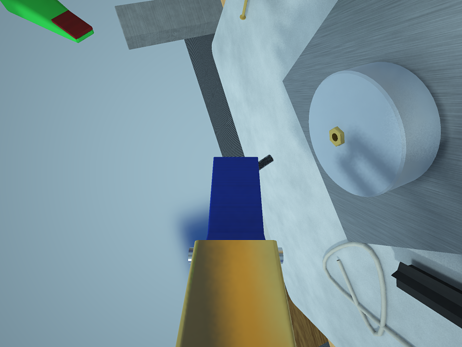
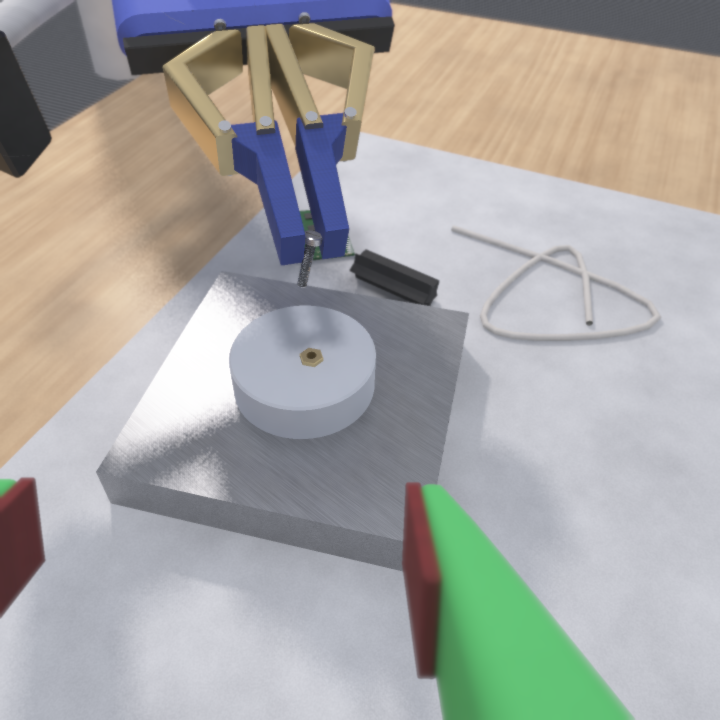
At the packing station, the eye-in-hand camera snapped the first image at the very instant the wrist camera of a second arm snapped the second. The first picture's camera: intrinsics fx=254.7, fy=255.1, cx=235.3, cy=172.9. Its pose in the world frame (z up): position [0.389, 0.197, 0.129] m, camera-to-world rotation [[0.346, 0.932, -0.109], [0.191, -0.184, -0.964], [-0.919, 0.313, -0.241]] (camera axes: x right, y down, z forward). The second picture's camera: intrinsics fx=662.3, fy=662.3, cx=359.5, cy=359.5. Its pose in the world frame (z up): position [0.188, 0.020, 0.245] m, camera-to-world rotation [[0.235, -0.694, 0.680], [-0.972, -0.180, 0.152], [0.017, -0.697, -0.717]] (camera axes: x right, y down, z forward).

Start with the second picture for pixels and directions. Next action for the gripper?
Swing the grasped bolt's back end 14° left and 10° toward the camera, pivoting on its leading end. Move the grasped bolt 2.3 mm right and 0.6 mm toward the camera. Then guide it straight in.
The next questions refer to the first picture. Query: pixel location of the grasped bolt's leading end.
x=271, y=157
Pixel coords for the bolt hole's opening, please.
x=334, y=137
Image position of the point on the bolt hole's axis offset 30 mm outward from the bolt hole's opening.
x=284, y=154
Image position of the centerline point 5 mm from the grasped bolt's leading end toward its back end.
x=262, y=163
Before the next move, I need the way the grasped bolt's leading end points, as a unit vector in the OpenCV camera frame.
[0.83, -0.55, 0.09]
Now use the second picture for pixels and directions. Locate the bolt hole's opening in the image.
x=311, y=355
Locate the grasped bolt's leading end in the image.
x=301, y=285
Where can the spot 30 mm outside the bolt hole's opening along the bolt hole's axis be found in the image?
x=308, y=301
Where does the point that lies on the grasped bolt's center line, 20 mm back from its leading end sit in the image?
x=312, y=238
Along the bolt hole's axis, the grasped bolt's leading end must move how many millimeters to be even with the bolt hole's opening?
37.8 mm
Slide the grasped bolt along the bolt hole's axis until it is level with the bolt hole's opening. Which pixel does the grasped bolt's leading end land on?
x=305, y=354
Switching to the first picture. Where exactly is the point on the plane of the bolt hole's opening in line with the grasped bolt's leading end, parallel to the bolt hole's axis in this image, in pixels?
x=337, y=135
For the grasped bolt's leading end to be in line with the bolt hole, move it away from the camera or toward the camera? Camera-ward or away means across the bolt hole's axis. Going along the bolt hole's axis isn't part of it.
Away
